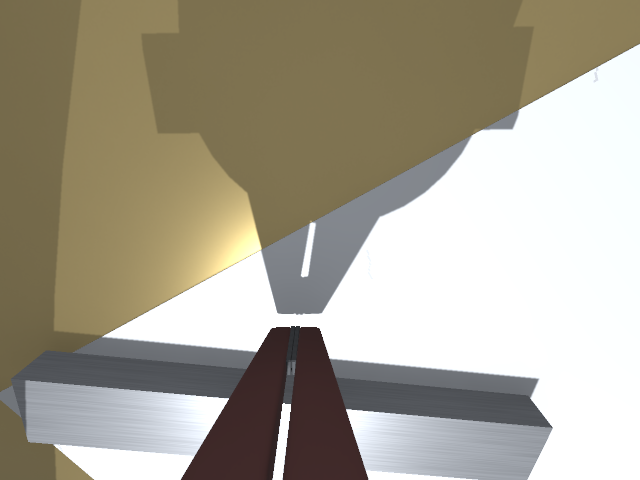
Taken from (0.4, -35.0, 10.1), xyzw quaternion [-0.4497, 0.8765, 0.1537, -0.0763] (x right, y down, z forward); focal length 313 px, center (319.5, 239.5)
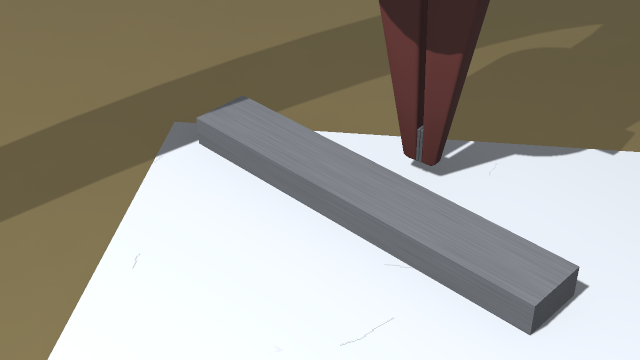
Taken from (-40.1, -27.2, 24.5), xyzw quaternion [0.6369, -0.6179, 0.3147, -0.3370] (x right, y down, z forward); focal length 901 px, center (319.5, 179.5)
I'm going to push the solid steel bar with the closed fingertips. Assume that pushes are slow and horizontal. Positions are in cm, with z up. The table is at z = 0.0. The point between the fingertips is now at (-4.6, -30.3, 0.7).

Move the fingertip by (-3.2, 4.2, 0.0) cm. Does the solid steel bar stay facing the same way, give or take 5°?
No.

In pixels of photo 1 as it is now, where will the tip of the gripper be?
(262, 435)

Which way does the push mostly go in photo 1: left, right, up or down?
down

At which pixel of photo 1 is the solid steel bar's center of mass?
(288, 417)

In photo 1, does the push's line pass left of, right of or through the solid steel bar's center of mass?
Left of it

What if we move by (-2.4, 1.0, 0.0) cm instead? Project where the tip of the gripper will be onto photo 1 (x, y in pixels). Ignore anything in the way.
(312, 387)

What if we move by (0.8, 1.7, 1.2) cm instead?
(236, 364)

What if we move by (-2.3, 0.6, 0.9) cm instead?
(319, 400)

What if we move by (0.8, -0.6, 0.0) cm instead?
(296, 307)
